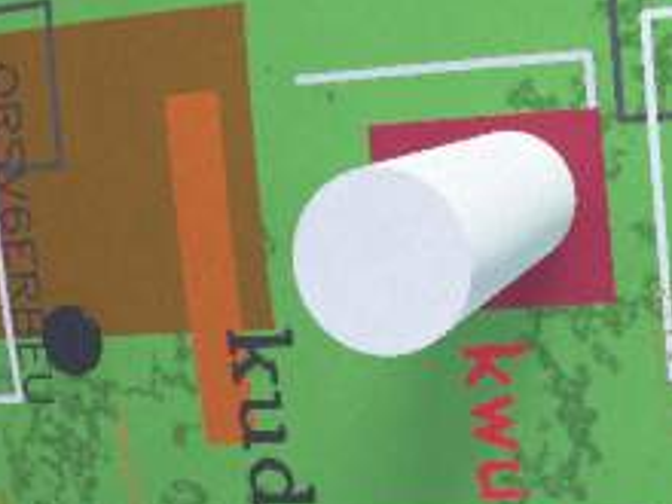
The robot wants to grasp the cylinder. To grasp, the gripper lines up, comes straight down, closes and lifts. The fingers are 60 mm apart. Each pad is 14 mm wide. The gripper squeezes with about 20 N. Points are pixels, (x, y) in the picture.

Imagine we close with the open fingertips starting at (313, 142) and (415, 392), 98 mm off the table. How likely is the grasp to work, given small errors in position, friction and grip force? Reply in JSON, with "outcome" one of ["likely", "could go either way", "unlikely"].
{"outcome": "likely"}
